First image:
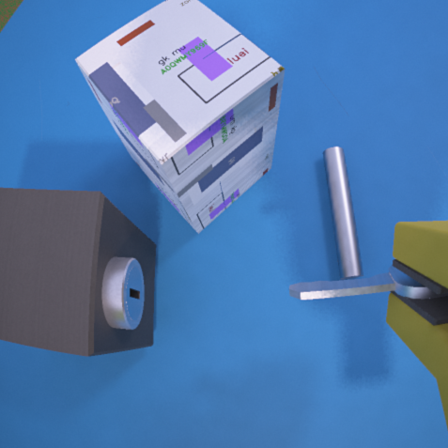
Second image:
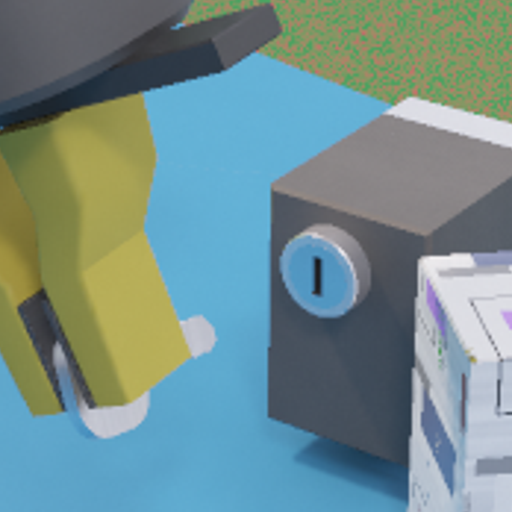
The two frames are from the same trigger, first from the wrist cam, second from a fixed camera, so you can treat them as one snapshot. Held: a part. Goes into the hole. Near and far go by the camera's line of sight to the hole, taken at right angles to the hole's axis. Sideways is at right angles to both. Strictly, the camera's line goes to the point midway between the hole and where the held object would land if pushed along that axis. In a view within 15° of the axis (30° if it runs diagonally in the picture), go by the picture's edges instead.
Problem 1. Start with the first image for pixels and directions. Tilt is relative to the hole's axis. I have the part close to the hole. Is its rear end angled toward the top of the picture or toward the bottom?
Top
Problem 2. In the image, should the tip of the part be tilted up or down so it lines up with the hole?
up
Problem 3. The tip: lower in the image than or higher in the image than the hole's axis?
Higher
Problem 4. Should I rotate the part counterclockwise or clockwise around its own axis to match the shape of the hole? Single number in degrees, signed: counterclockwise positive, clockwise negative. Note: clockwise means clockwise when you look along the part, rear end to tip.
-25.5
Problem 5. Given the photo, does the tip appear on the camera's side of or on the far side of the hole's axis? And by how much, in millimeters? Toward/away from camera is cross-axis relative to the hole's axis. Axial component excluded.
Camera's side, 5 mm
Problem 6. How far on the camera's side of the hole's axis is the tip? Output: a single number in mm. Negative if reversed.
5
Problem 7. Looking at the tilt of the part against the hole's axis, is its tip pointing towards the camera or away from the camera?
Away
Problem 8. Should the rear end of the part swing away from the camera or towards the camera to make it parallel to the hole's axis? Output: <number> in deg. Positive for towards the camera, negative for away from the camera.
-11.5
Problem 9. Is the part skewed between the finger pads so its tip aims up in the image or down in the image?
Down
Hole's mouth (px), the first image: [134, 293]
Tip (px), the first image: [289, 290]
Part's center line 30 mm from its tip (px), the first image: [406, 279]
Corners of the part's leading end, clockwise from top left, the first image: [289, 285], [290, 292], [289, 295], [288, 288]
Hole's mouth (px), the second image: [317, 276]
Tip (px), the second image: [210, 334]
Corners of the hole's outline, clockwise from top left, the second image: [313, 255], [322, 258], [321, 297], [312, 294]
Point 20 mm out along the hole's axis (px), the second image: [265, 312]
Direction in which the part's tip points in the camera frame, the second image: [0.58, -0.17, 0.80]
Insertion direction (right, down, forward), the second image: [0.60, -0.35, 0.72]
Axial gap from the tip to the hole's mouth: 42 mm
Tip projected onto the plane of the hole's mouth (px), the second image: [323, 258]
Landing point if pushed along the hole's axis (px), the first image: [129, 287]
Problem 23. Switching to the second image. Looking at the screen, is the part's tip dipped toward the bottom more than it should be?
Yes
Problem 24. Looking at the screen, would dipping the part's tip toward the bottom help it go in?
No
